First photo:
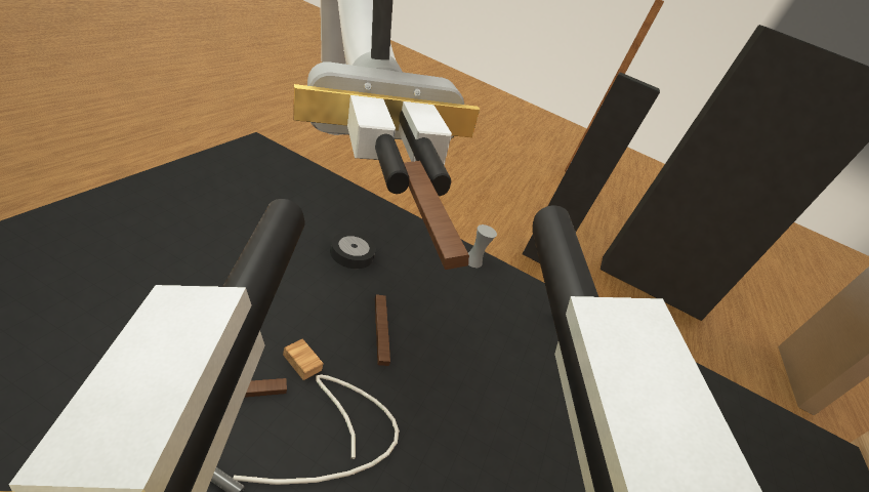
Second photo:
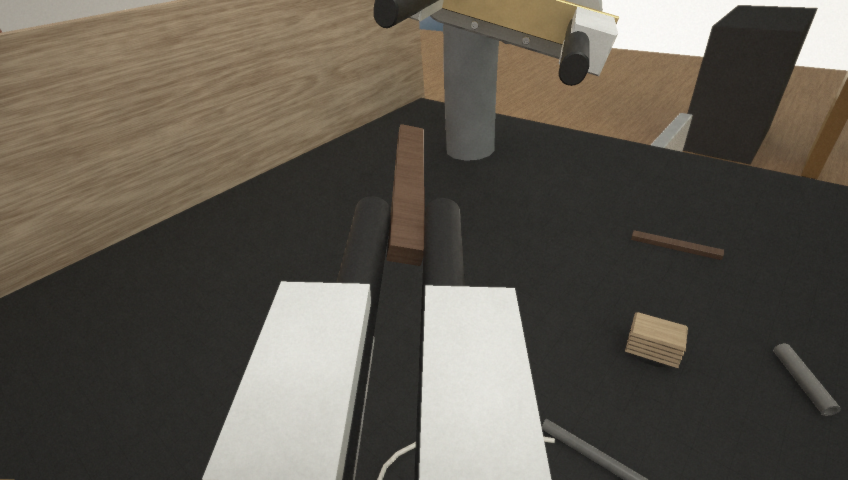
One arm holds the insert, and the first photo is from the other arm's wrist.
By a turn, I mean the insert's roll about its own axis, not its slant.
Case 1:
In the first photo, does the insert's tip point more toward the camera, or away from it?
Toward

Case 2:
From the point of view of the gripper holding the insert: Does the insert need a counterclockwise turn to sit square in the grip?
Yes

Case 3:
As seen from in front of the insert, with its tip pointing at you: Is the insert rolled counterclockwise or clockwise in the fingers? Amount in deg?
Counterclockwise, 11.6°

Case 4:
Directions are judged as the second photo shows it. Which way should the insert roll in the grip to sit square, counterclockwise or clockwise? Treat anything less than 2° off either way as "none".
Counterclockwise

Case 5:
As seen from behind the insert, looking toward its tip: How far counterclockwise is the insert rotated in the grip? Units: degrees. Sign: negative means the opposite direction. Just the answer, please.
-11.6
